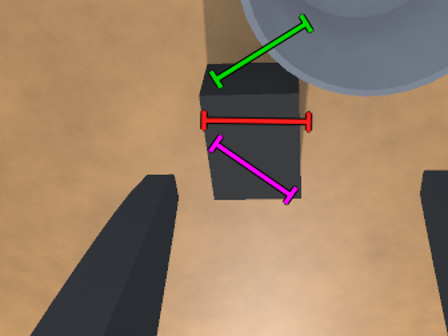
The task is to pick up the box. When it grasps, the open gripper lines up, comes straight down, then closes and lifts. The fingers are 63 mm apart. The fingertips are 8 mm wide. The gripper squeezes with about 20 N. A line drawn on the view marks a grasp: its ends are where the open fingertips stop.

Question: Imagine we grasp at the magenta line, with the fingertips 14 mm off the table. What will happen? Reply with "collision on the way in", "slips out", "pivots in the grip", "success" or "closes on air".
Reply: collision on the way in
